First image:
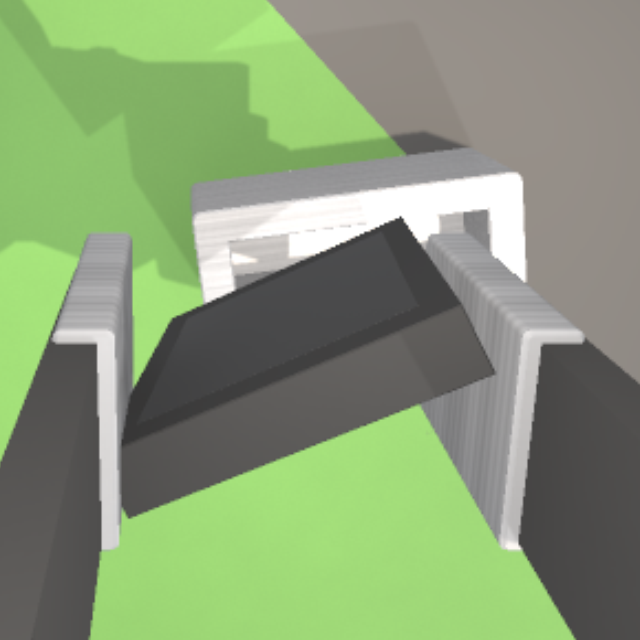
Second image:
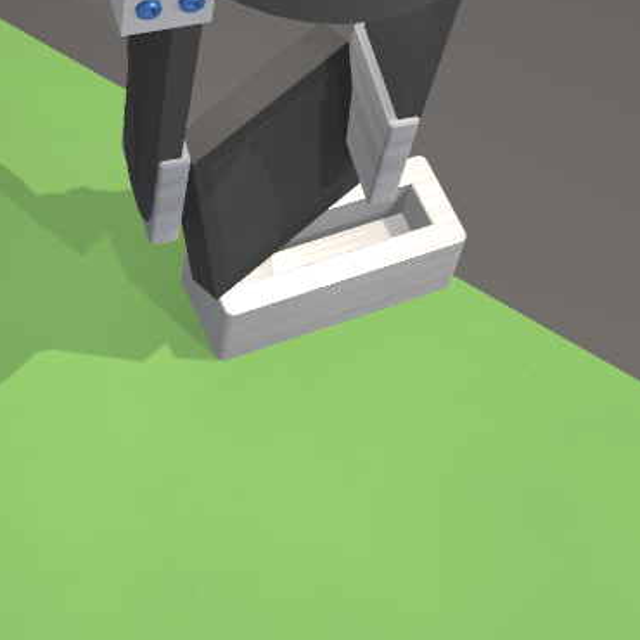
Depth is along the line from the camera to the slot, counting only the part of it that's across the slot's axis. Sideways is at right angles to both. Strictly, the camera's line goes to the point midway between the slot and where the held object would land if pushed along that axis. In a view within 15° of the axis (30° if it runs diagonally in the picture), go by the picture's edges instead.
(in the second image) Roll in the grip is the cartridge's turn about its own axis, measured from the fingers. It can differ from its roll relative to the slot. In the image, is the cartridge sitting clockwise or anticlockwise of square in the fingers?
anticlockwise

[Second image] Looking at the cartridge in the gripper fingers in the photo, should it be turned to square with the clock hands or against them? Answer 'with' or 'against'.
with

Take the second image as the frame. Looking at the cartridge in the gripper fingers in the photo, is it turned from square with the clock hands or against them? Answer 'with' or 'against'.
against

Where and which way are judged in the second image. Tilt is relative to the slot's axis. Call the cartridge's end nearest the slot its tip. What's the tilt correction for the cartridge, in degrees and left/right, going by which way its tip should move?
11° left

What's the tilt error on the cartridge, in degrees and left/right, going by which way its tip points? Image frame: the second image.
11° right

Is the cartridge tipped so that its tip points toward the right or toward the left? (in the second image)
Its tip points toward the right.

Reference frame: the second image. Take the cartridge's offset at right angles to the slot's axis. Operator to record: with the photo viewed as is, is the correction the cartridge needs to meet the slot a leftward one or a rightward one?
Rightward

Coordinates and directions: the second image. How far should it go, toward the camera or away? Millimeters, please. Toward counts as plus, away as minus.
-8.7 mm

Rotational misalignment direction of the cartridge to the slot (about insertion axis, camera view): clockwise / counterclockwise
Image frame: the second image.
counterclockwise

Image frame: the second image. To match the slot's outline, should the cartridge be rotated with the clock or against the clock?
with
